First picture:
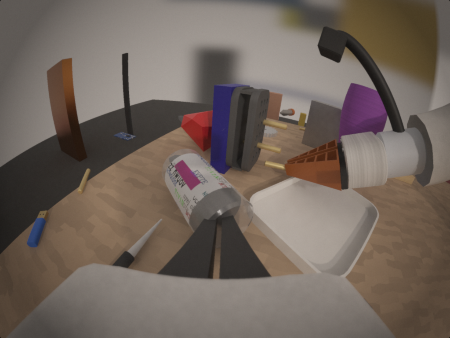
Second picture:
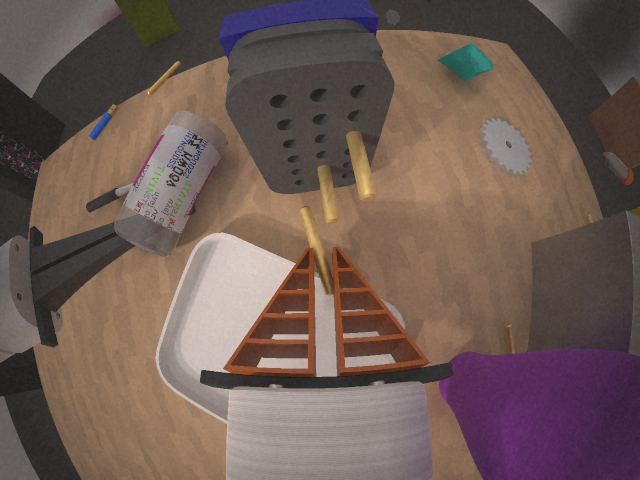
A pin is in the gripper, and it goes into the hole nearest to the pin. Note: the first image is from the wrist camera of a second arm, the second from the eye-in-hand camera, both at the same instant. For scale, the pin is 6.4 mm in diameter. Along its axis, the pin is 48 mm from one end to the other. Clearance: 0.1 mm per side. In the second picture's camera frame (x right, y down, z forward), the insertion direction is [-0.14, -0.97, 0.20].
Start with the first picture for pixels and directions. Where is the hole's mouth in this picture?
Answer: (253, 158)
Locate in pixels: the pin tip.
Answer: (264, 163)
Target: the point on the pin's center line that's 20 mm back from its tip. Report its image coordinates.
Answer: (281, 166)
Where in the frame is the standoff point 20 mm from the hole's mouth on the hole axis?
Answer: (269, 163)
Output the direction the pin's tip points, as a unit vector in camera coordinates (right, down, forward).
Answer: [-0.95, -0.22, 0.21]
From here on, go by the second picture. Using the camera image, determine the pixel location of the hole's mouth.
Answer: (300, 182)
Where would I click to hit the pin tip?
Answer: (304, 207)
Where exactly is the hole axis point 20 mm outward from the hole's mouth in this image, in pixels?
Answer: (305, 216)
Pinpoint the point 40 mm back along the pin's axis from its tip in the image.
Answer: (327, 280)
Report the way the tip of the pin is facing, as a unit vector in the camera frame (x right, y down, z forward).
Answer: [-0.29, -0.94, 0.19]
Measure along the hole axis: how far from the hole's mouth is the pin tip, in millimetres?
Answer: 14 mm
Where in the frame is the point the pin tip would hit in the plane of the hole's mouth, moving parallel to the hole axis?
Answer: (301, 183)
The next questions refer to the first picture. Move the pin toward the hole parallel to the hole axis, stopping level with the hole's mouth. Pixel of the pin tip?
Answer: (252, 159)
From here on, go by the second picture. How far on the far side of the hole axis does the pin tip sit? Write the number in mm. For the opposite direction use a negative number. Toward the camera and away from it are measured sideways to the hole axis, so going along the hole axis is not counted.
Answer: 1
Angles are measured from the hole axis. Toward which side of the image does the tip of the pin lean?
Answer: Left
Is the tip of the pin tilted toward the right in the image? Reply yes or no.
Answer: no
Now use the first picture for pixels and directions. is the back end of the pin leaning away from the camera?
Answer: yes
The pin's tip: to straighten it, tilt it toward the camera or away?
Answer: Away, by 8°.
